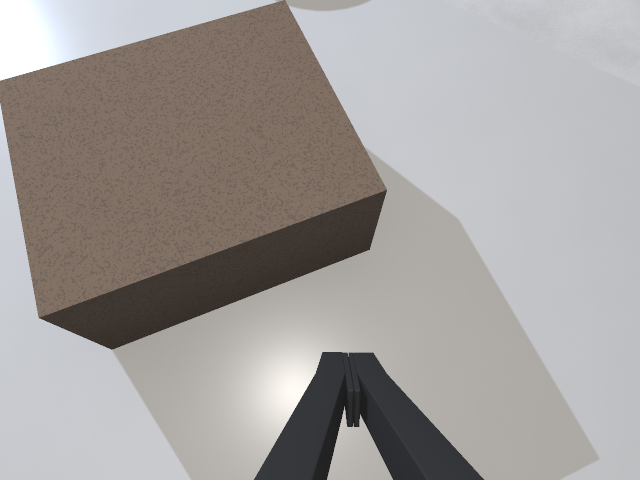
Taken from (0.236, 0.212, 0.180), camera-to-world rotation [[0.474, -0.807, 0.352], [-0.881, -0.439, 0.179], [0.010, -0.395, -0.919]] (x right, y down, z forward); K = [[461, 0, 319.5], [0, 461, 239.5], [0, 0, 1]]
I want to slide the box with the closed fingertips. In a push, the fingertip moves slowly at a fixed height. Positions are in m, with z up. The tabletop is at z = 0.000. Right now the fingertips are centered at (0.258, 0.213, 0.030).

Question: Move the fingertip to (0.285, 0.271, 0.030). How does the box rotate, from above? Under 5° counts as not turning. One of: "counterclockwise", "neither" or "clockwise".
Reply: neither

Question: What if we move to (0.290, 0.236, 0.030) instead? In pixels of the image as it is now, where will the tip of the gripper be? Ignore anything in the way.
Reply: (330, 252)
